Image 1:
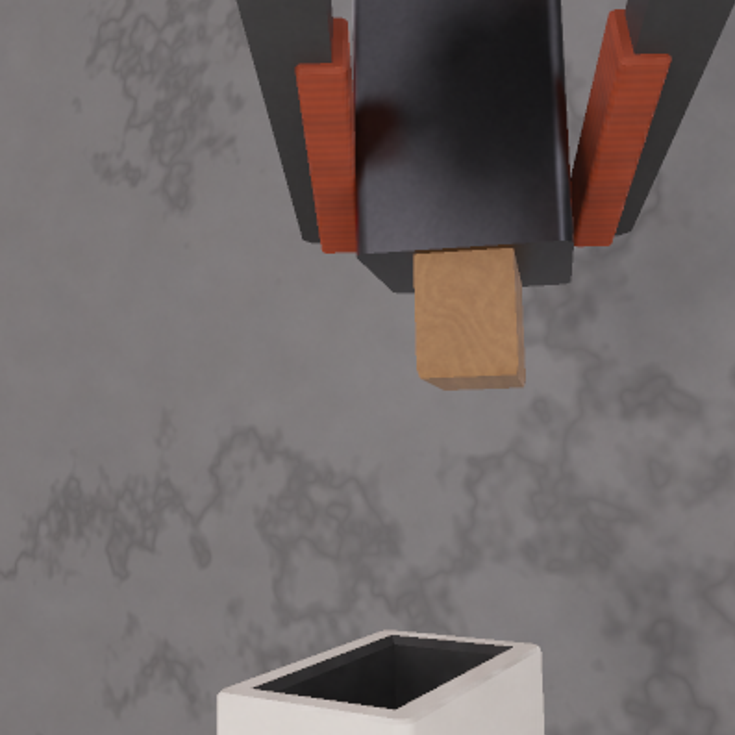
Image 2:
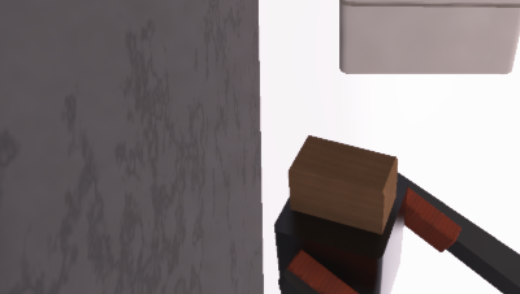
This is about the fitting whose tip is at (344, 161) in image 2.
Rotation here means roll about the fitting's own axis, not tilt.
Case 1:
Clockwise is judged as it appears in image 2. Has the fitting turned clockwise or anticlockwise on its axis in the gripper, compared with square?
Anticlockwise
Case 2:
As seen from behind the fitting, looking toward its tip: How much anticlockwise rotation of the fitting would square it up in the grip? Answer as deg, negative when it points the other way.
10.2
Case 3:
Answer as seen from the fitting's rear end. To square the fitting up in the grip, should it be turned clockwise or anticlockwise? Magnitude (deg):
Anticlockwise, 10.2°
